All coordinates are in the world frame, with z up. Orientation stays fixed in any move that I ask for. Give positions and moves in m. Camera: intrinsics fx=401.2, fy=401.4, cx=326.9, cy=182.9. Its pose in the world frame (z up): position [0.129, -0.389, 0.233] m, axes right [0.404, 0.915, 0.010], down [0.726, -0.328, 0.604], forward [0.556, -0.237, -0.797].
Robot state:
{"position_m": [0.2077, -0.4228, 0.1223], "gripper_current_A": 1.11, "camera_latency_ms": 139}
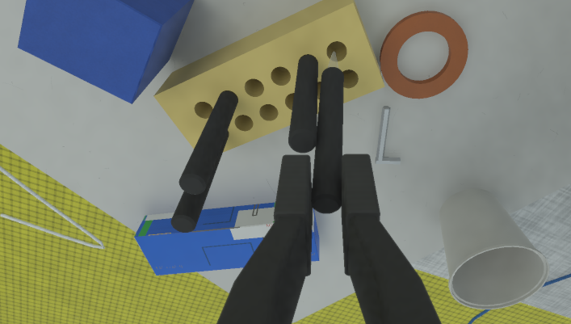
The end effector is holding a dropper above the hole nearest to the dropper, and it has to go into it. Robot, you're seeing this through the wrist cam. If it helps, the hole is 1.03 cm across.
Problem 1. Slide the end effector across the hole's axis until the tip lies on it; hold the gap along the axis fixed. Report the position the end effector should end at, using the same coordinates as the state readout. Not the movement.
[0.2093, -0.4218, 0.1223]
